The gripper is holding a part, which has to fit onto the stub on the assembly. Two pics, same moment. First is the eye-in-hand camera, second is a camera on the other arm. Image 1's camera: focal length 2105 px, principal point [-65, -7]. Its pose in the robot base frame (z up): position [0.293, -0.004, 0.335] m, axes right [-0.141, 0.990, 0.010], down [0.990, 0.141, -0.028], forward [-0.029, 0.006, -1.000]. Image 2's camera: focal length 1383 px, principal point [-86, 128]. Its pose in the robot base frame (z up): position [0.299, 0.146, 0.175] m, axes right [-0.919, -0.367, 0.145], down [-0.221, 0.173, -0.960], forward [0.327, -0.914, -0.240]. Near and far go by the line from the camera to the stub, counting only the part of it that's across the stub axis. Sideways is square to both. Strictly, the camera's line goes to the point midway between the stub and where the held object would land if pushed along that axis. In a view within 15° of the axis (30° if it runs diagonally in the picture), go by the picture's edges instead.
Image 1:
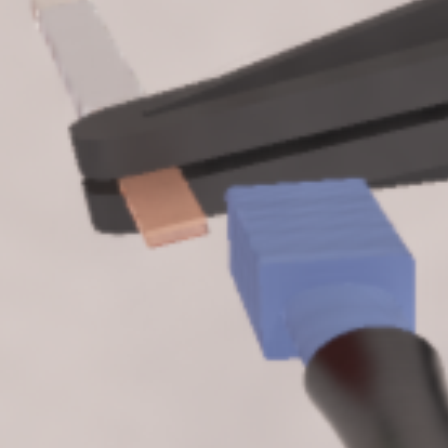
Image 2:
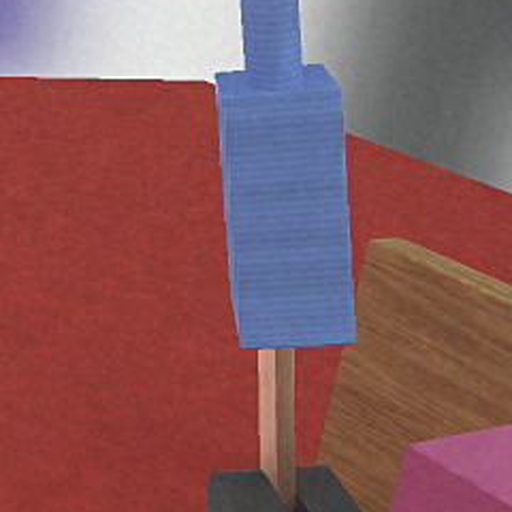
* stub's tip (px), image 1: [177, 234]
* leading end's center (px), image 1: [296, 226]
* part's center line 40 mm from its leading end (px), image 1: [390, 408]
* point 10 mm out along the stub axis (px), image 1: [194, 267]
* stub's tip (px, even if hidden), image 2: [275, 289]
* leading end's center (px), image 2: [290, 321]
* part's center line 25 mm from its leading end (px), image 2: [270, 19]
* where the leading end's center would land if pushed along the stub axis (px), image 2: [290, 335]
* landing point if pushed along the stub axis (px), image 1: [293, 222]
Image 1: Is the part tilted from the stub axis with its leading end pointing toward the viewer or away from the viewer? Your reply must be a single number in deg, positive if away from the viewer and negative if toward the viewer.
-2
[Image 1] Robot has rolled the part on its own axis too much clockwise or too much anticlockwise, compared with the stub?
clockwise
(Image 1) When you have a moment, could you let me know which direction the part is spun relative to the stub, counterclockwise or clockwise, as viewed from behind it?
Clockwise
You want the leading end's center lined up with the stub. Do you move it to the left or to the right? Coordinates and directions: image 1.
left
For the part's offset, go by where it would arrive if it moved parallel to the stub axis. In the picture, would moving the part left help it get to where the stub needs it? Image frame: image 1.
Yes
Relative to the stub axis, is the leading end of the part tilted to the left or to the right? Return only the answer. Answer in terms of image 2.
right
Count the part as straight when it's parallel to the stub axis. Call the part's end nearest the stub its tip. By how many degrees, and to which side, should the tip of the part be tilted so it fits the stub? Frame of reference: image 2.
3° to the left
